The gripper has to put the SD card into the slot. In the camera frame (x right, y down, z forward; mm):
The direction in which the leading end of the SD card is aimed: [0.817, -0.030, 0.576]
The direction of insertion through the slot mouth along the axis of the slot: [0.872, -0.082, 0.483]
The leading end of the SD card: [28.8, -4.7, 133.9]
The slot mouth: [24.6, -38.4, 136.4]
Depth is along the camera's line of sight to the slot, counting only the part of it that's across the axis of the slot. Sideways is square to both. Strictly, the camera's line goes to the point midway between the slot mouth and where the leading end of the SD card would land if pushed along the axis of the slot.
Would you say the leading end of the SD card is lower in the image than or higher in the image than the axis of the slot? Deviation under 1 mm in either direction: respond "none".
Lower
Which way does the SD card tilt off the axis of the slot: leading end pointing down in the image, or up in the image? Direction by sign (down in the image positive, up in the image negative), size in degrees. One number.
4
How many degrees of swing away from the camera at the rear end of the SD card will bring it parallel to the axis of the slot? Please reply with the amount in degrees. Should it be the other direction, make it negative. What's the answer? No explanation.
6
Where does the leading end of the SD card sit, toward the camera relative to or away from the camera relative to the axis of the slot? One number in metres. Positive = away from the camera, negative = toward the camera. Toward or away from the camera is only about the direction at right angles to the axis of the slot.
-0.0087
